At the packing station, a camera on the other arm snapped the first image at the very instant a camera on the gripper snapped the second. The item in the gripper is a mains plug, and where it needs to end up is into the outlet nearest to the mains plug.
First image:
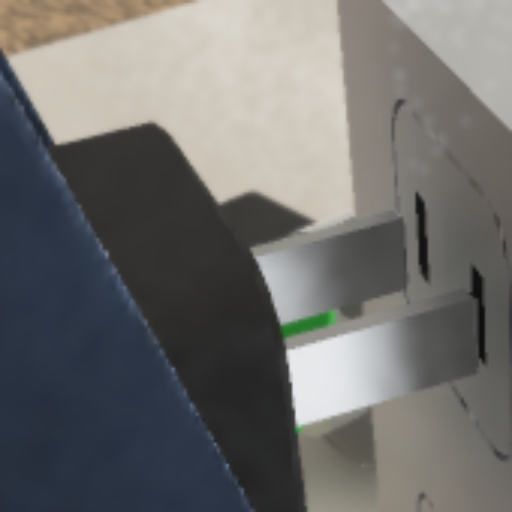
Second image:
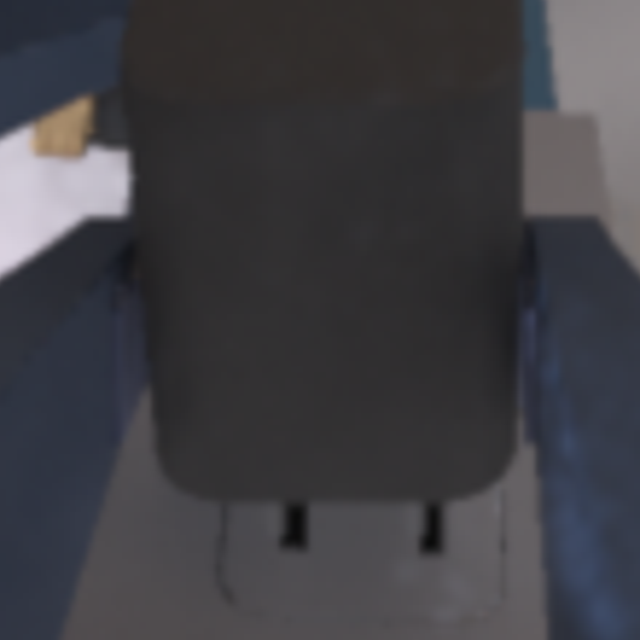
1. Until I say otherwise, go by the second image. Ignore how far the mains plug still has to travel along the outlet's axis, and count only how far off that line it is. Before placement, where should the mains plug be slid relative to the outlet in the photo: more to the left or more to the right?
It should be slid more to the right.

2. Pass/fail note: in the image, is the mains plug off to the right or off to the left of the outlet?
Off to the left

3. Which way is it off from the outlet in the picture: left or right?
Left

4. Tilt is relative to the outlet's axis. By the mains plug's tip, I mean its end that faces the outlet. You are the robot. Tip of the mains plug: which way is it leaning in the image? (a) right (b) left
a
